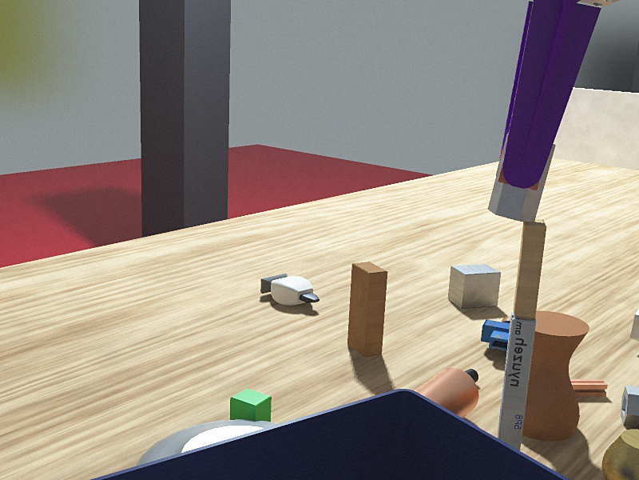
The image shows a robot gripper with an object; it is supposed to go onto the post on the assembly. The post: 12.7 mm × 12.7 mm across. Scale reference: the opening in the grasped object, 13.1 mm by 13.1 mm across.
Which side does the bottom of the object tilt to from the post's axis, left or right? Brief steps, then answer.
Bottom at (510,215)
10 mm back along its center line: (515,199)
If it were straight, that would be at (512,199)
The difference has a component of 2.5 px right
At about 1.73 px/mm, that's 2.5 / 1.73 = 1.4 mm
Its back end leans asin(1.4 / 10) = 8° that way, so its bottom points left
So: left
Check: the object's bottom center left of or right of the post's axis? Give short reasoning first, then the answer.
Bottom at (510,215), post at (535,220)
Gap along the axis ≈ 2.1 mm
Pushed straight on, it lands at (510,219)
Its miss has a component of 24.9 px left
Scale that way ≈ 1.73 px/mm
Offset = 24.9 / 1.73 = 14.4 mm
So: left
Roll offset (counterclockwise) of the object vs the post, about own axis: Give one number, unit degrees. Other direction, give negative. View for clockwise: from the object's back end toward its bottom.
-13
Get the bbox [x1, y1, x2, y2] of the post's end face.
[525, 217, 545, 223]
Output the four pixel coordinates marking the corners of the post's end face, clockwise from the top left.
(525,217), (543,219), (545,223), (526,221)
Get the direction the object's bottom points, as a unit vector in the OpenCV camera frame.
[-0.20, 0.95, 0.23]
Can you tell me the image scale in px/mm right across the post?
1.7
